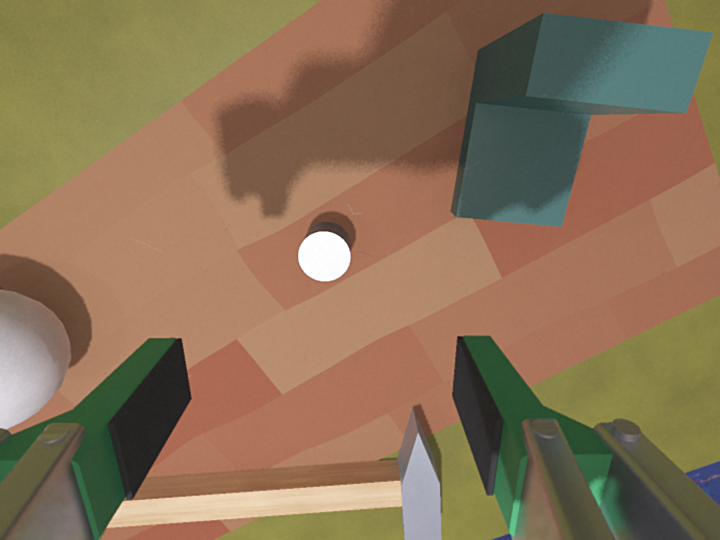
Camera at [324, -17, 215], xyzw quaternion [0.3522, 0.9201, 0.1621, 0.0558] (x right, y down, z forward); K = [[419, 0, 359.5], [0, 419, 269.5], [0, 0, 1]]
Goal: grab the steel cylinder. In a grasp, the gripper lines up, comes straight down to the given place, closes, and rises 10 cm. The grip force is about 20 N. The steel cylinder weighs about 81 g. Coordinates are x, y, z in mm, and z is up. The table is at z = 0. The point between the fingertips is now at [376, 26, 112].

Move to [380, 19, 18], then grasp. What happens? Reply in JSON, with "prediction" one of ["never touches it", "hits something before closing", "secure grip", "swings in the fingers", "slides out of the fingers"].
{"prediction": "secure grip"}

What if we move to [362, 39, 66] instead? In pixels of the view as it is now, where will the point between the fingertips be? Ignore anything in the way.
[378, 303]

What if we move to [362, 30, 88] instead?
[365, 313]

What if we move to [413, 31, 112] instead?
[244, 448]

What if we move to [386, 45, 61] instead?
[344, 342]
